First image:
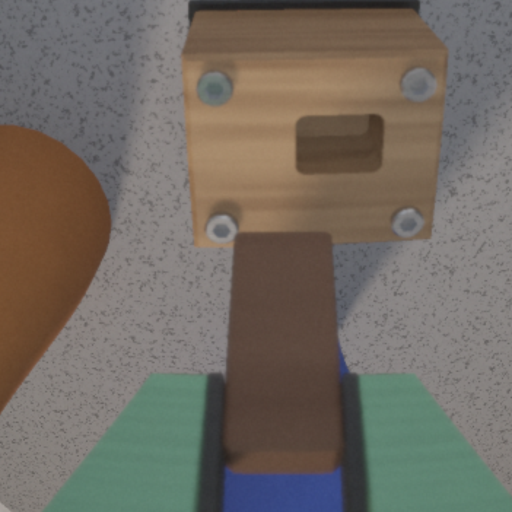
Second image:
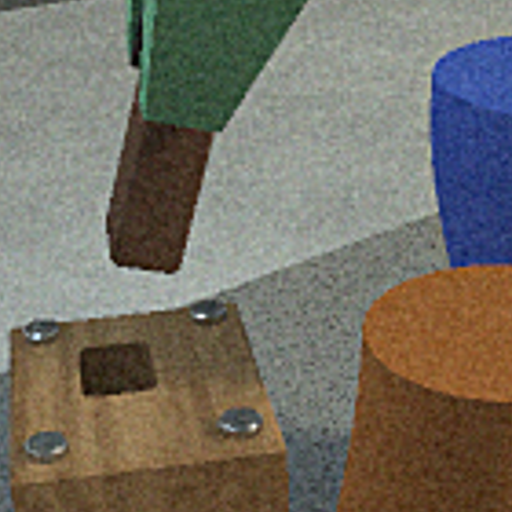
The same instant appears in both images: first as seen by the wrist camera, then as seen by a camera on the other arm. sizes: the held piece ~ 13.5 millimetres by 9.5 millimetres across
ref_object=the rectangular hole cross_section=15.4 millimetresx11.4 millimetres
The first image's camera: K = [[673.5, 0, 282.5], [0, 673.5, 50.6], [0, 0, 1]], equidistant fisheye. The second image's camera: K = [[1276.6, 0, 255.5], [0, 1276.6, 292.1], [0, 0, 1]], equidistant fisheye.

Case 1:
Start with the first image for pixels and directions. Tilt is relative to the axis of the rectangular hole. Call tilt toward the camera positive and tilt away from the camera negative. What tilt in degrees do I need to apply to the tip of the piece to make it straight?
-16°
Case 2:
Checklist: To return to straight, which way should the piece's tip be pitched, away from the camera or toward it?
The tip should be pitched 16° away from the camera.
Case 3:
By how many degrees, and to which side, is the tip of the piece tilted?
5° to the right
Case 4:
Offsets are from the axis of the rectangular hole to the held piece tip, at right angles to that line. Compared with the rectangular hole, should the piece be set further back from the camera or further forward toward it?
Further forward
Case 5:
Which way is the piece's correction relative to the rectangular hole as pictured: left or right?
Right
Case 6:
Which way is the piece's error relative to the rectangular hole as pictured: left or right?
Left
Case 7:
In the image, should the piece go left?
No
